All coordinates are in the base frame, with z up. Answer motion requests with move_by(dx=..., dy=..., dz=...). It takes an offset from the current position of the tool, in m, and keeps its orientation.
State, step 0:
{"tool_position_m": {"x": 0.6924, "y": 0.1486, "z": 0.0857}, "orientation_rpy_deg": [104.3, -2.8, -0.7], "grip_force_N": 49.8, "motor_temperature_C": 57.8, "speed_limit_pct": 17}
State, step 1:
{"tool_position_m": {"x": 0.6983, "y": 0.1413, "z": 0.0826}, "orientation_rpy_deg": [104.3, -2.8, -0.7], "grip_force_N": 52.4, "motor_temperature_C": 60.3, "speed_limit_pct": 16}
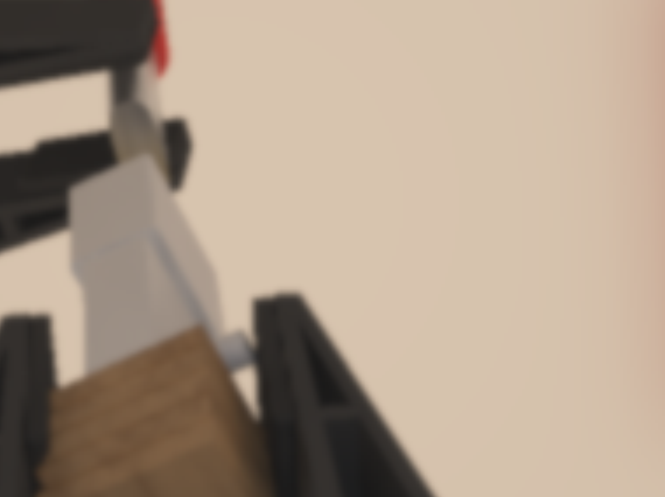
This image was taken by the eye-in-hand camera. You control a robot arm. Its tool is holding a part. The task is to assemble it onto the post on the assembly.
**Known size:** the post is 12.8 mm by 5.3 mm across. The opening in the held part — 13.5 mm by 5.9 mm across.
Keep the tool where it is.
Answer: move_by(dx=0.0000, dy=0.0000, dz=0.0000)
